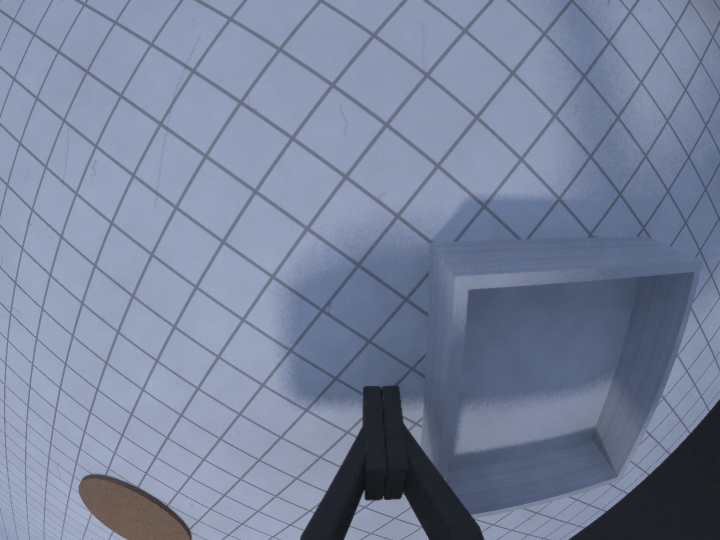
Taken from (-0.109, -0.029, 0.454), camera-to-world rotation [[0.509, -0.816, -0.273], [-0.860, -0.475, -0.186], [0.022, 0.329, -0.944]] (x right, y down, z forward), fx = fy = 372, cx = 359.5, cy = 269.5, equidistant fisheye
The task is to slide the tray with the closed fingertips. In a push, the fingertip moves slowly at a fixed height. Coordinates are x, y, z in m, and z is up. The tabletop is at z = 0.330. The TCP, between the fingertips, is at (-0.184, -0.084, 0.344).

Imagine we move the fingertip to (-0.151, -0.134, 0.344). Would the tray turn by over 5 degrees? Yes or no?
No

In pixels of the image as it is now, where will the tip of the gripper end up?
(524, 390)

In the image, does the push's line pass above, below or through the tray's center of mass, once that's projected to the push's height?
Through it

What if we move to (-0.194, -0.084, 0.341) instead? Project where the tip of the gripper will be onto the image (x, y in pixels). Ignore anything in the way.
(365, 417)
